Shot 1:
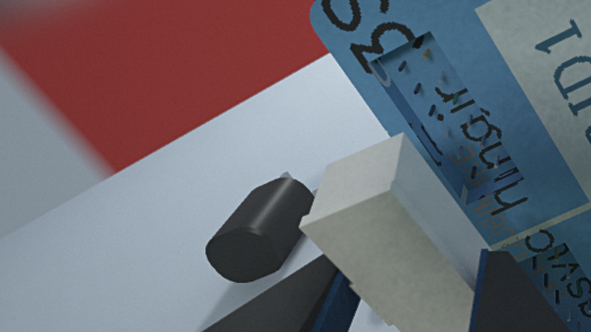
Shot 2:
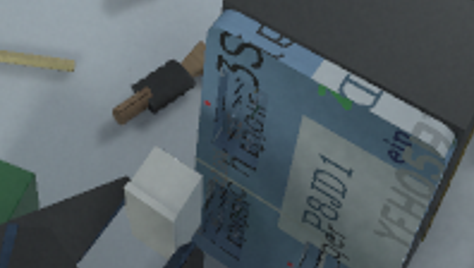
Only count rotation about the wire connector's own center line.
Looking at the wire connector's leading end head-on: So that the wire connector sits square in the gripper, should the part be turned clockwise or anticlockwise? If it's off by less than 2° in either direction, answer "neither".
anticlockwise
